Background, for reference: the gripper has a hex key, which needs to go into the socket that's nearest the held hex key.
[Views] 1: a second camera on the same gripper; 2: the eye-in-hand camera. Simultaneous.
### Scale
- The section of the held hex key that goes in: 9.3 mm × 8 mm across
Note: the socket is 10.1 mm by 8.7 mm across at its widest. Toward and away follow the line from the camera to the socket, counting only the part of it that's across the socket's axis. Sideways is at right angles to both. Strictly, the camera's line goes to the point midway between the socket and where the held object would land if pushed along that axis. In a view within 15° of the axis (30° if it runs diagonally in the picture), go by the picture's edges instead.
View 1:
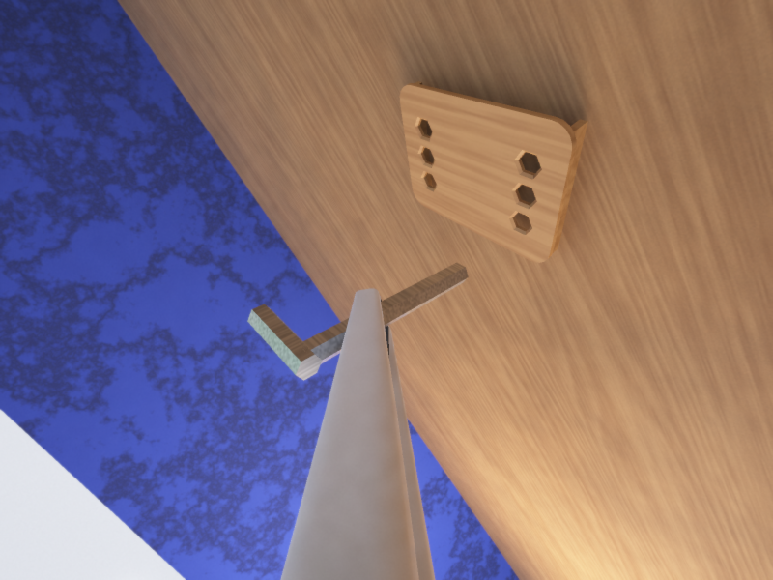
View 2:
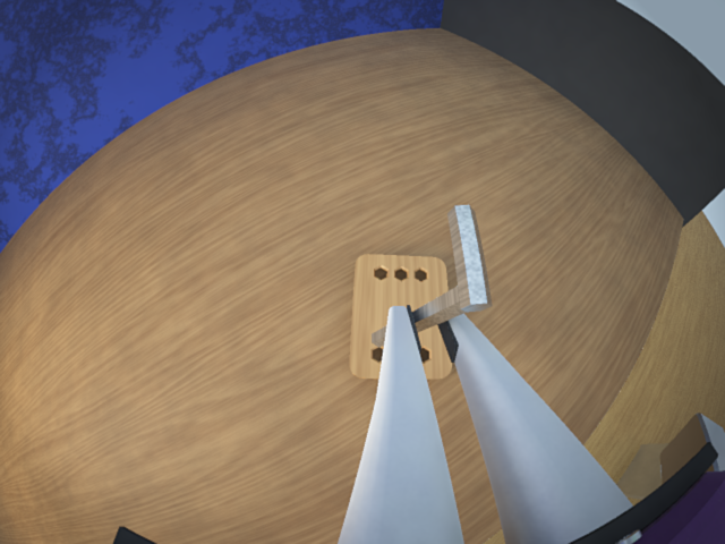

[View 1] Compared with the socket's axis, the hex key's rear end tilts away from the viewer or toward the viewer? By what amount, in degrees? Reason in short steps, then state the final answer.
If it were straight, the hex key would be seen about 60° from end-on
It's seen about 45° from end-on
Its rear end leans 60 - 45 = 15° toward the viewer, so its tip points away from the viewer
=> 15 degrees toward
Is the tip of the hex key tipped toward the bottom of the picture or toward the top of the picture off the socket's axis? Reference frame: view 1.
down
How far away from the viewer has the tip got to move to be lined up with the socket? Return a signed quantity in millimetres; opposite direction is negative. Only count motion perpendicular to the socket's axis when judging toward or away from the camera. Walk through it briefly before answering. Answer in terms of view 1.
Tip at [460, 272], socket at [520, 223]
Gap along the axis ≈ 37.4 mm
Pushed straight in, it lands at [516, 226]
Its miss has a component of 5.3 px away from the viewer
Scale that way ≈ 1.54 px/mm
Offset = 5.3 / 1.54 = 3.4 mm
=> -3.4
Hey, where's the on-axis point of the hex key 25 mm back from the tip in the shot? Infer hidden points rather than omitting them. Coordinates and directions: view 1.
[419, 294]
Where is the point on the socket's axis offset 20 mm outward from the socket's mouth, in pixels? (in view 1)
[491, 247]
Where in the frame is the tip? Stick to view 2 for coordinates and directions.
[378, 338]
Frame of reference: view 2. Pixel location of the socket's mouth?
[379, 353]
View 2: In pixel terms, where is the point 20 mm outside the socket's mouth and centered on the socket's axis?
[381, 348]
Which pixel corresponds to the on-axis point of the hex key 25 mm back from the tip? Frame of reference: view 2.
[398, 329]
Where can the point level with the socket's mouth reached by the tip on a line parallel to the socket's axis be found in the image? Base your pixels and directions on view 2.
[375, 350]
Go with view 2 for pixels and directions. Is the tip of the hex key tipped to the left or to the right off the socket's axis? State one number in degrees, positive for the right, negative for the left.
-18
